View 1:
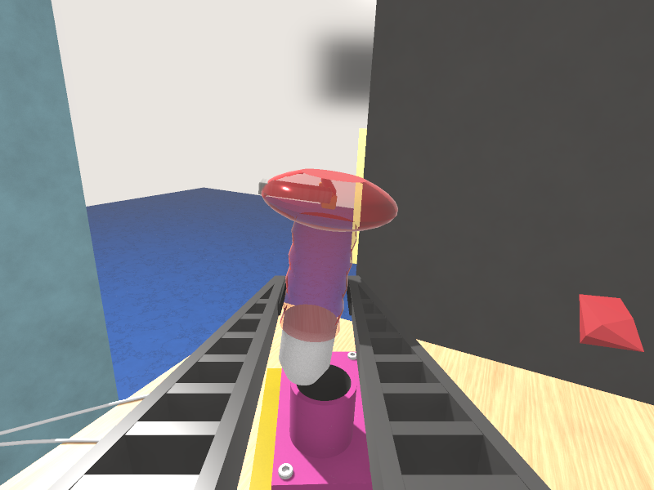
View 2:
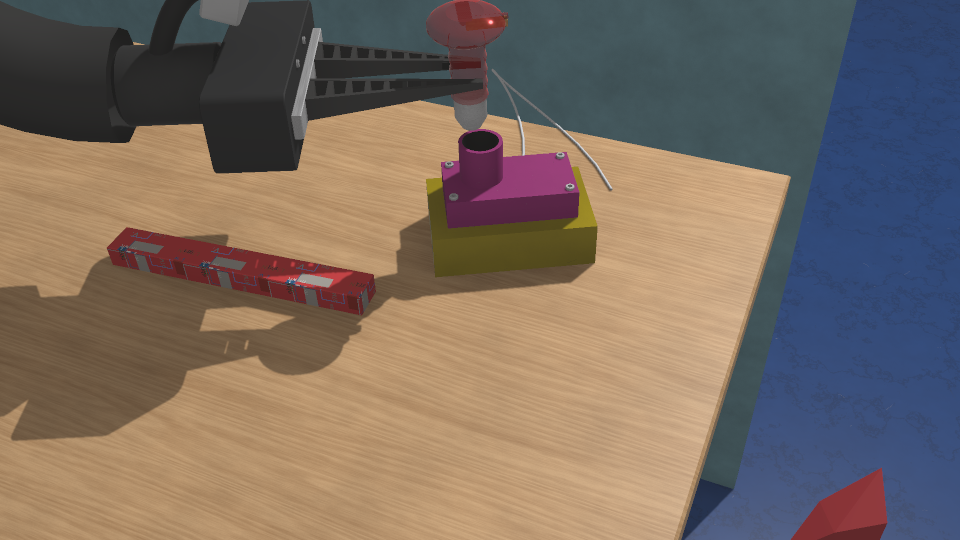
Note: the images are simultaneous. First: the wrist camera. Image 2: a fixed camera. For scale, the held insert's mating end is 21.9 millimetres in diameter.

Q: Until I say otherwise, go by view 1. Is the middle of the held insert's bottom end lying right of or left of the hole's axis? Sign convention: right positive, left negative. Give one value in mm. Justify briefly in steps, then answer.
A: Tip at [302, 373], hole at [323, 380]
Gap along the axis ≈ 7.6 mm
Pushed straight in, it lands at [301, 388]
Its miss has a component of 21.5 px left
Scale that way ≈ 2.25 px/mm
Offset = 21.5 / 2.25 = 9.6 mm
So: -9.6

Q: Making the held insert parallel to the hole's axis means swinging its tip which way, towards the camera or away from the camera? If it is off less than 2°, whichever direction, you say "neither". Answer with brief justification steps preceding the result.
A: If it were straight, the held insert would be seen about 52° from end-on
It's seen about 51° from end-on
Its upper end leans 52 - 51 = 1° towards the camera, so its tip points away from the camera
So: neither

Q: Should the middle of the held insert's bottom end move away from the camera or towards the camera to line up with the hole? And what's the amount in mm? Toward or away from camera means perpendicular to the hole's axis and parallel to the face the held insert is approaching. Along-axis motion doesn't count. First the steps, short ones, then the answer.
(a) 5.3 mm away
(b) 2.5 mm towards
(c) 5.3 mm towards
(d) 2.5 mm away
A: View 1: tip at [302, 373], hole at [323, 380]
View 2: tip at [471, 124], hole at [480, 141]
Let g be the gap along the axis, d the offset away from view 1's camera, and s the offset to the right in view 1
s ≈ -9.6 mm
In view 1 it looks 2.4 mm out along the axis: 0.78 g + 0.63 d + 0.02 s = 2.4
In view 2 it looks -5.7 mm across the axis (right is positive): 1.0 d + 0.04 s = -5.7
Solving: g = 7.6 mm, d = -5.3 mm
So: a

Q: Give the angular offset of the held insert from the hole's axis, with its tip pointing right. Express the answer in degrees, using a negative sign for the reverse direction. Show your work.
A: Tip at [302, 373]
50 mm back along its center line: [318, 268]
If it were straight, that would be at [305, 266]
The difference has a component of 13.9 px right
At about 2.59 px/mm, that's 13.9 / 2.59 = 5.4 mm
Its upper end leans asin(5.4 / 50) = 6° that way, so its tip points left
So: -6
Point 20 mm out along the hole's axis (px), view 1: [325, 342]
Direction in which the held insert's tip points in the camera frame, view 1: [-0.15, 0.93, 0.32]
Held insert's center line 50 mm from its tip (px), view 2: [467, 61]
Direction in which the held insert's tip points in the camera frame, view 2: [0.04, 0.68, 0.73]
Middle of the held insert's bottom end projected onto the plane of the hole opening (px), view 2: [471, 133]
